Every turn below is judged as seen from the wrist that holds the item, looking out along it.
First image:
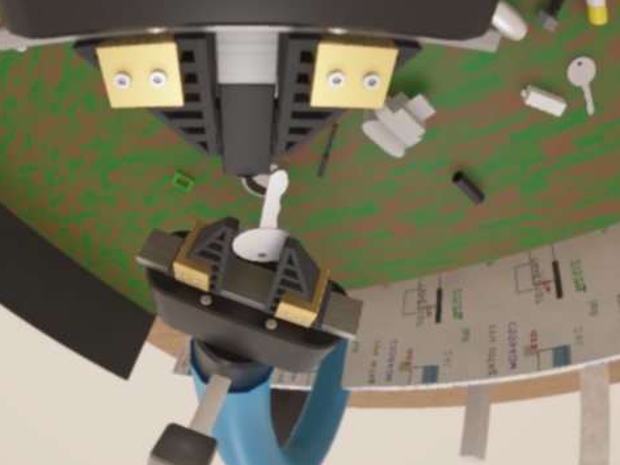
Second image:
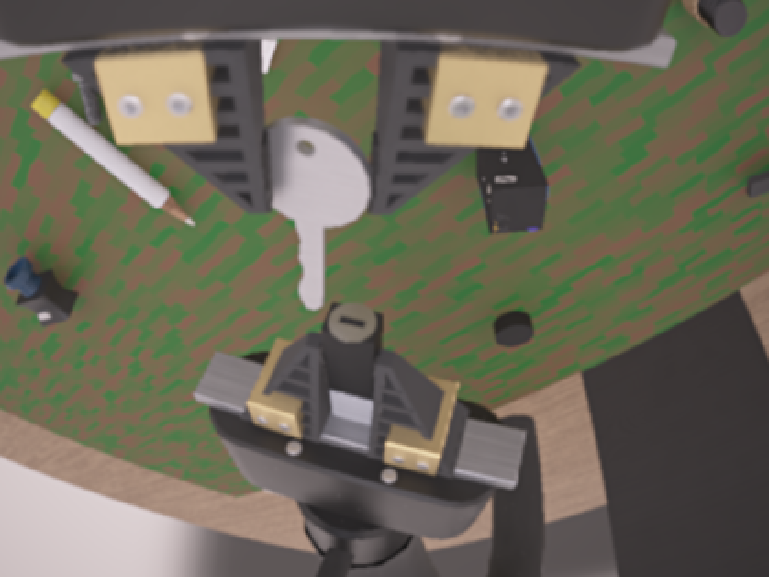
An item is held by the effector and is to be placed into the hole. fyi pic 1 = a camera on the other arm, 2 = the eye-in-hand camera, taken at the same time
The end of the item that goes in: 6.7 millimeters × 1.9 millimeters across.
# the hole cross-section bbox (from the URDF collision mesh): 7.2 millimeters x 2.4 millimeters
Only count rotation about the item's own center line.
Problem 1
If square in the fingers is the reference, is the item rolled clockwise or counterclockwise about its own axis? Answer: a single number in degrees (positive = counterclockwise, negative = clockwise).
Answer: -20

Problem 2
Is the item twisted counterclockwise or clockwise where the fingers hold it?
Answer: Clockwise
